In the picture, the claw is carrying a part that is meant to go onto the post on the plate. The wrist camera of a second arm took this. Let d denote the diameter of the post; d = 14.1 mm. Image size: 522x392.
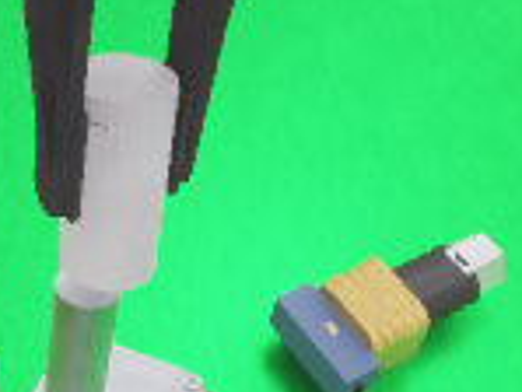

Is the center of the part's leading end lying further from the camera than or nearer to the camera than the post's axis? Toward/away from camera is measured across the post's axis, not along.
nearer
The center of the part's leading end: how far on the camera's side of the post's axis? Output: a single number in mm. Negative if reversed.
2
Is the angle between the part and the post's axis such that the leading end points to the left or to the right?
right
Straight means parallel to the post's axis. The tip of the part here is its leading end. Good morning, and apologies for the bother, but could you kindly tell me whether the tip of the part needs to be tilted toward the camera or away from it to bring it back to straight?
Away
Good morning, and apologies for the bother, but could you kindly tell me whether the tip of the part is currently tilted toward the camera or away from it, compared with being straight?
Toward
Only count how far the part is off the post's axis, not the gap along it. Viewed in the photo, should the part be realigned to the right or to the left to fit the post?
Left
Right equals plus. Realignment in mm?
-3 mm
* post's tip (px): (88, 285)
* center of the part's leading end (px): (107, 262)
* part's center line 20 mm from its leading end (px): (115, 178)
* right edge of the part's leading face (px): (154, 267)
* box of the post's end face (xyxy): [54, 263, 121, 308]
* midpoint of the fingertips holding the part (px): (112, 194)
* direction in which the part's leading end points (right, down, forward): [-0.09, 0.78, 0.62]
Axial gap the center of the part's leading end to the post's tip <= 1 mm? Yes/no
no
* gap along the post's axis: 9 mm
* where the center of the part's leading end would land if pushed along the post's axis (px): (102, 295)
